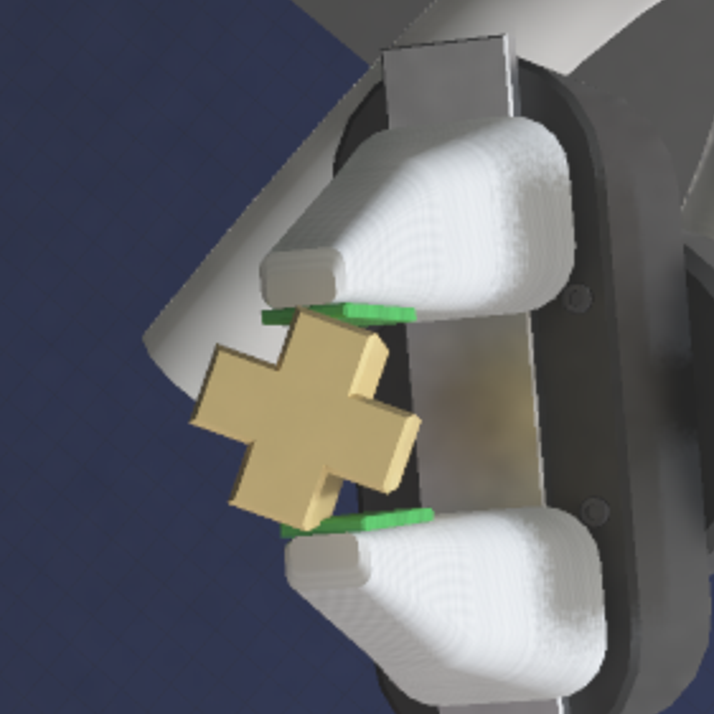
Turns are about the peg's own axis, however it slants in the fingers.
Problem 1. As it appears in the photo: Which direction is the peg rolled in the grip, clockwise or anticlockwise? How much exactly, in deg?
24° clockwise
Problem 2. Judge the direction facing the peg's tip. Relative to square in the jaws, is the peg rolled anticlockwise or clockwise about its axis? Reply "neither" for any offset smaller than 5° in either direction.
Clockwise
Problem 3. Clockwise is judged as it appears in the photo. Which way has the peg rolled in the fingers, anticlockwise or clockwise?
Clockwise
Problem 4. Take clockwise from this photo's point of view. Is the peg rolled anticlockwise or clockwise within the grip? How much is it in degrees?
24° clockwise
